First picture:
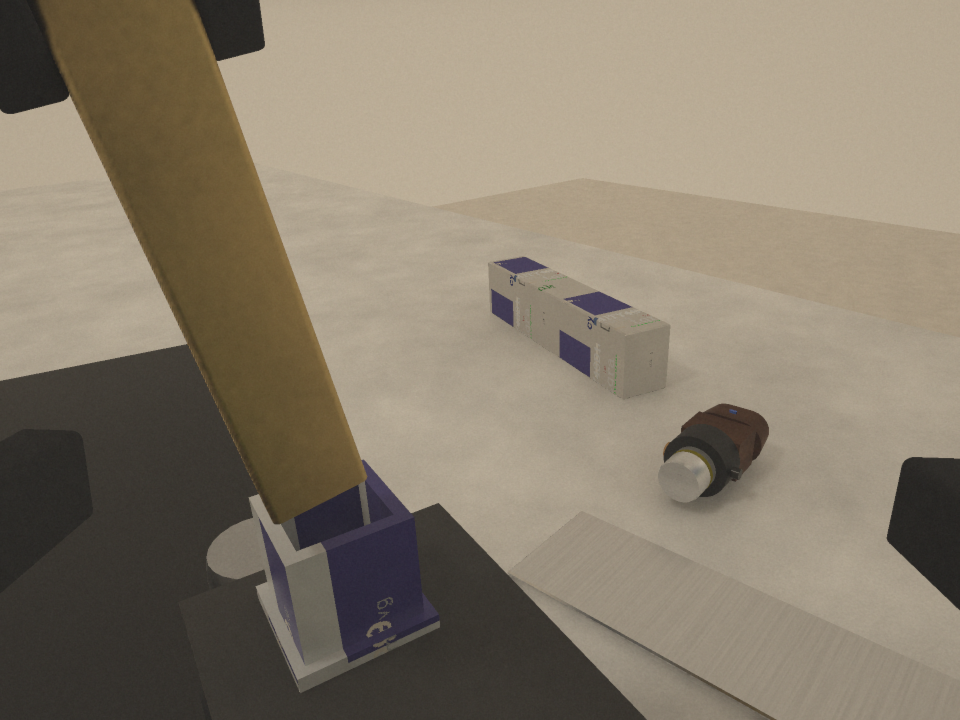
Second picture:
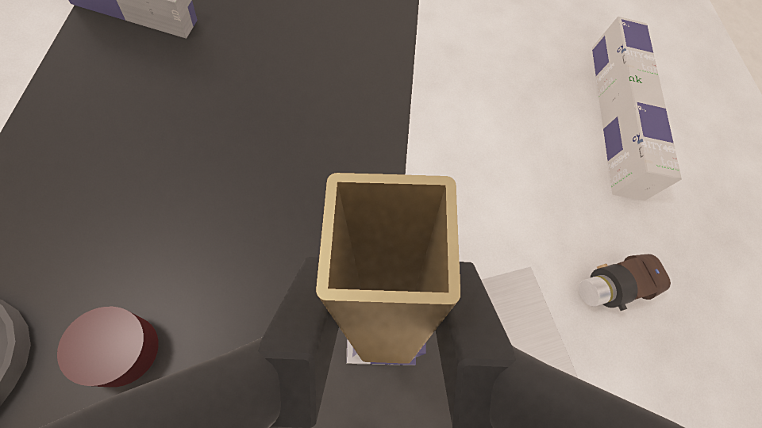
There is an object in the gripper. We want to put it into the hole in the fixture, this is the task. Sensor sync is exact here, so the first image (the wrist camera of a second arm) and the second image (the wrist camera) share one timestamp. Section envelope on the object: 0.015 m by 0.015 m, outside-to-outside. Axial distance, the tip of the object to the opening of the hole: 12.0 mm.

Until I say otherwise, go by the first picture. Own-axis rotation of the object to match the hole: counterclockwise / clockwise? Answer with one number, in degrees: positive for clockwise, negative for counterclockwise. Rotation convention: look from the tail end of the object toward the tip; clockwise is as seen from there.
-1
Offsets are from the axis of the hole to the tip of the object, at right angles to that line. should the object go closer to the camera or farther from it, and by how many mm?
farther from the camera, 9 mm
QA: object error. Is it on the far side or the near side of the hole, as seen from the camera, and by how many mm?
Near side, 9 mm
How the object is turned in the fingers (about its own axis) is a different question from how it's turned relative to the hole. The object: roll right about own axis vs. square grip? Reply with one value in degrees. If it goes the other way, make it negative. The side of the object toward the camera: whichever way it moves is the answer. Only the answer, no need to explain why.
0
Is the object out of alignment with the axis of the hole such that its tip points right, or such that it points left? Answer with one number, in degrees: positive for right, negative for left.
10
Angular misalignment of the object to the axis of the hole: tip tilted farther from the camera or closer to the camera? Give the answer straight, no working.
farther
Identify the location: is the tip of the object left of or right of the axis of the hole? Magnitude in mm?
left, 2 mm
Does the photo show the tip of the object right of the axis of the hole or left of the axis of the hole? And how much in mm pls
left, 2 mm
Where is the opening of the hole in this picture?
(328, 506)
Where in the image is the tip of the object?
(308, 477)
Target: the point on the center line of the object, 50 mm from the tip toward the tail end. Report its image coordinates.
(173, 156)
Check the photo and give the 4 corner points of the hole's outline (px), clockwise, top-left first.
(266, 499), (356, 469), (393, 514), (296, 551)
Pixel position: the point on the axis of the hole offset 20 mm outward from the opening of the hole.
(312, 405)
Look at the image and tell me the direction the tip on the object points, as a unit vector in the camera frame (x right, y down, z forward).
[0.20, 0.84, 0.50]
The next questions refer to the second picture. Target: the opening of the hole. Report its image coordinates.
(393, 318)
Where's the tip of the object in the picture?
(386, 336)
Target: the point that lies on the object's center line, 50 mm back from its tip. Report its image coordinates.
(387, 303)
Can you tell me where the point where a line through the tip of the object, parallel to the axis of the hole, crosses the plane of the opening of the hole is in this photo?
(380, 341)
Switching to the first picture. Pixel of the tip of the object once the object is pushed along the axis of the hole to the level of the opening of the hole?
(318, 539)
